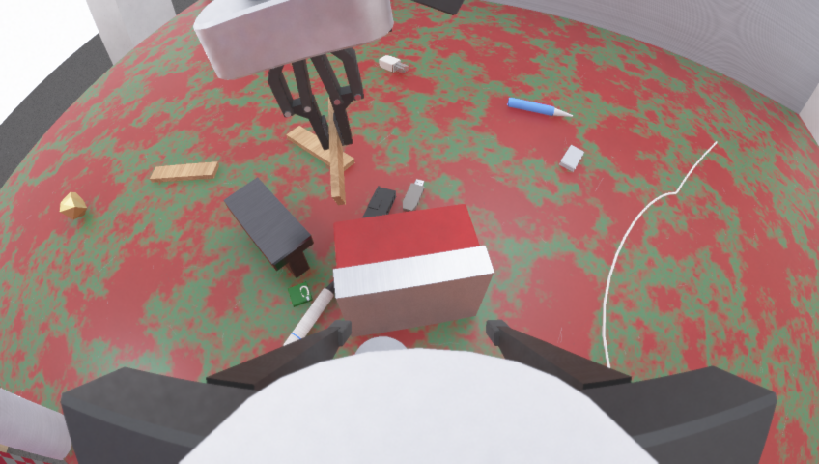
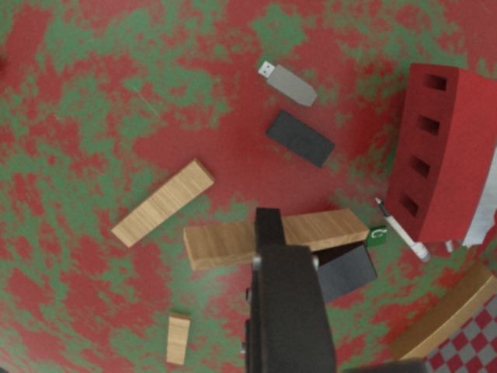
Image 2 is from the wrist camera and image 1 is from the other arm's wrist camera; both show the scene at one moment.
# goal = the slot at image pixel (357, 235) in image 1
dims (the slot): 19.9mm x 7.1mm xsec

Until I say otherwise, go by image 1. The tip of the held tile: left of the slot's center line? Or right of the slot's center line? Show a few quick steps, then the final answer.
Tip at (338, 200), slot at (357, 235)
Gap along the axis ≈ 30.7 mm
Pushed straight in, it lands at (342, 235)
Its miss has a component of 15.9 px left
Scale that way ≈ 1.45 px/mm
Offset = 15.9 / 1.45 = 11.0 mm
Final answer: Left
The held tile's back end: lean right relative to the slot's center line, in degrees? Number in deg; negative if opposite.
+2
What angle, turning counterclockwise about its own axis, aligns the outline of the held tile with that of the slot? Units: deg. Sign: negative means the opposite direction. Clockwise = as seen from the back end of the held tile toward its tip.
+7
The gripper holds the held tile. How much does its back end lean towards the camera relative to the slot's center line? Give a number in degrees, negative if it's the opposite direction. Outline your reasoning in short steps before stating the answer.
Tip at (338, 200)
50 mm back along its center line: (335, 140)
If it were straight, that would be at (335, 154)
The difference has a component of 16.2 px towards the camera
At about 0.93 px/mm, that's 16.2 / 0.93 = 17.4 mm
Its back end leans asin(17.4 / 50) = 20° that way, so its tip points away from the camera
Final answer: +20
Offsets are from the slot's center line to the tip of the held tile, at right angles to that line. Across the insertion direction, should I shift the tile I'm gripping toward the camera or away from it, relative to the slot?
I should shift it away from the camera.
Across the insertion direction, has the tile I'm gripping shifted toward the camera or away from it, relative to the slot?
It has shifted toward the camera.
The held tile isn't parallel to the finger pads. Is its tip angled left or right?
Left
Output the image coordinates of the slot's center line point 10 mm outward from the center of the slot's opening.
(356, 223)
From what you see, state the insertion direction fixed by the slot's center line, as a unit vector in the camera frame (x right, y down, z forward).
[0.18, 0.81, -0.56]
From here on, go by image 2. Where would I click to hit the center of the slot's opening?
(408, 203)
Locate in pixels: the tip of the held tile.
(357, 223)
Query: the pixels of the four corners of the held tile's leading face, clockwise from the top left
(348, 208), (370, 230), (365, 239), (345, 217)
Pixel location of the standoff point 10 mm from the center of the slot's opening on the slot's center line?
(393, 203)
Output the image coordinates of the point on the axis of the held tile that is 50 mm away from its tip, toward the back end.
(272, 237)
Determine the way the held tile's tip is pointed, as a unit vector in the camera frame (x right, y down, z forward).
[0.93, -0.06, 0.36]
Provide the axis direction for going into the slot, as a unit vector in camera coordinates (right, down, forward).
[1.00, 0.04, 0.03]
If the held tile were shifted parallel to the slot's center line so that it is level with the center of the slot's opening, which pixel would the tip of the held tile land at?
(405, 222)
